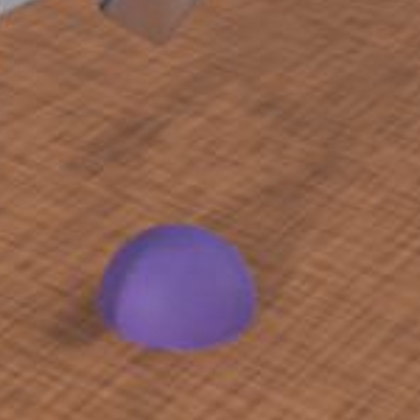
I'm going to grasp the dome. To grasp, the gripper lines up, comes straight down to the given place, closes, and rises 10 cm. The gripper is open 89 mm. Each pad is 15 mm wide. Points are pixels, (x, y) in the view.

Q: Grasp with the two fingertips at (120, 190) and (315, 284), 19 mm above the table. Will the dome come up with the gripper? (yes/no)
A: no
